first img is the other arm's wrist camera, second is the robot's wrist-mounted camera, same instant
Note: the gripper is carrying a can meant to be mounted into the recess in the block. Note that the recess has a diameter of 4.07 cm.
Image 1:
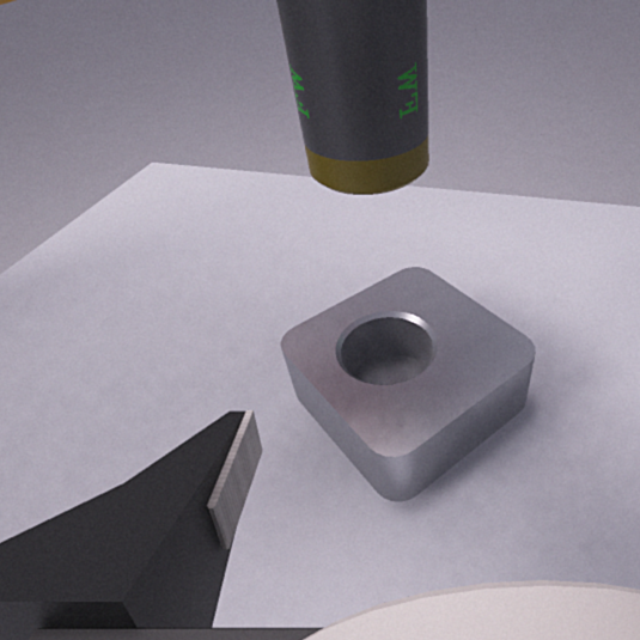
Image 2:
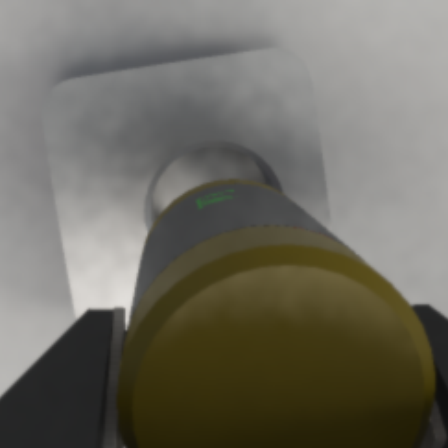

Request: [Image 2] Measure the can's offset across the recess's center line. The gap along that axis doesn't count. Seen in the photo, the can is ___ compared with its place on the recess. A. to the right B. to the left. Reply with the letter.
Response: B

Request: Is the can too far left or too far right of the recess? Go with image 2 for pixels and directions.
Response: left

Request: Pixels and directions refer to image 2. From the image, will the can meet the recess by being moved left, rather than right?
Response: No
